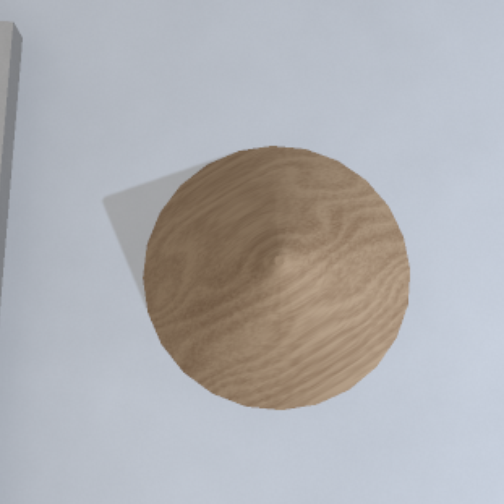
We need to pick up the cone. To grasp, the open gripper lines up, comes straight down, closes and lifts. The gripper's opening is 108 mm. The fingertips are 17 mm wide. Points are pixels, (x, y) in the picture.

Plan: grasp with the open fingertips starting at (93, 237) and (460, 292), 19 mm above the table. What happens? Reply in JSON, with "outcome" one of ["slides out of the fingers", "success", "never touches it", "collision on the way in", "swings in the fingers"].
{"outcome": "slides out of the fingers"}
